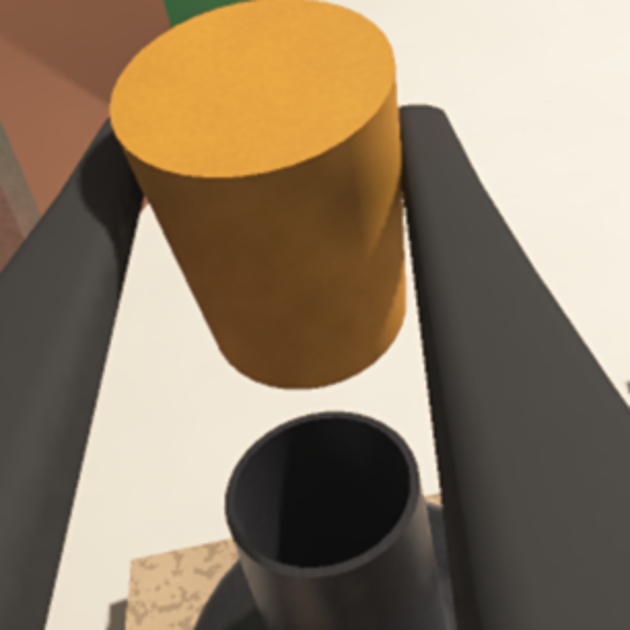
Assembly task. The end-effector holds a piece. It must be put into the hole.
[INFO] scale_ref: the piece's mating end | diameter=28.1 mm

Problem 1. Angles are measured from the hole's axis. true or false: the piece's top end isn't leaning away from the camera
true
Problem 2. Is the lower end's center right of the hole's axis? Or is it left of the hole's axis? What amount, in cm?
right, 0.48 cm
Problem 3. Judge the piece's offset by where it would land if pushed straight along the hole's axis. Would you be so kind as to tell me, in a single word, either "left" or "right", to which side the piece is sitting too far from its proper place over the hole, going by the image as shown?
right
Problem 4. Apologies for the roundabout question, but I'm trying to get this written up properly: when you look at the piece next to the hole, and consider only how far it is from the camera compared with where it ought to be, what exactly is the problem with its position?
It's too close to the camera
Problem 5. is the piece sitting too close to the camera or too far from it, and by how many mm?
too close to the camera, 3.0 mm
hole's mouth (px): (321, 486)
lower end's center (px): (308, 305)
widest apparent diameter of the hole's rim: 181 px
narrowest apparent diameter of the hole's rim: 146 px
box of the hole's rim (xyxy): [233, 417, 410, 567]
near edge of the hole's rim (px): (339, 563)
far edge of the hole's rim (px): (305, 421)
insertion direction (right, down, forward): [0.19, 0.83, 0.52]
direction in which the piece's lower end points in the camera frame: [0.16, 0.71, 0.68]
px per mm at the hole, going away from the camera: 5.1
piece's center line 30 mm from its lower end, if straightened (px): (259, 106)
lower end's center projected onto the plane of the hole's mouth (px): (354, 493)
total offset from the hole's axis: 0.57 cm
